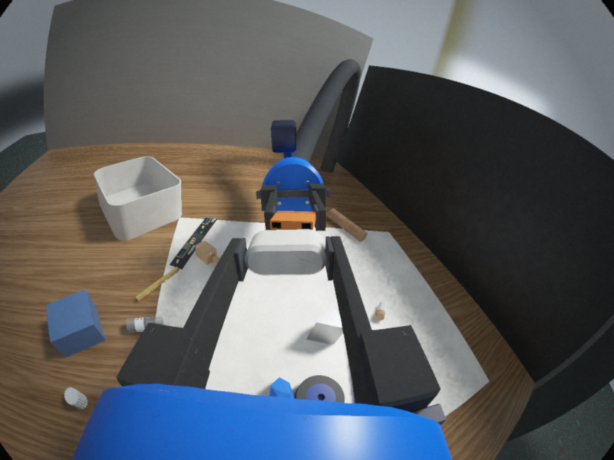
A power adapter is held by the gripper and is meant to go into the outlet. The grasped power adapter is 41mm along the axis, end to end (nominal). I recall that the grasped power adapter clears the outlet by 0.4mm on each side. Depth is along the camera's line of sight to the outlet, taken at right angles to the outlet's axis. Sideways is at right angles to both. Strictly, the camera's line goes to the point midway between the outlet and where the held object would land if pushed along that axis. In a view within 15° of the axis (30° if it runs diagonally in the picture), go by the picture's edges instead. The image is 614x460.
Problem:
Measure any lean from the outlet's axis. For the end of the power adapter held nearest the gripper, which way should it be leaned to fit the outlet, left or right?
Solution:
left
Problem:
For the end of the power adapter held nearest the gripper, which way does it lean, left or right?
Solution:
right
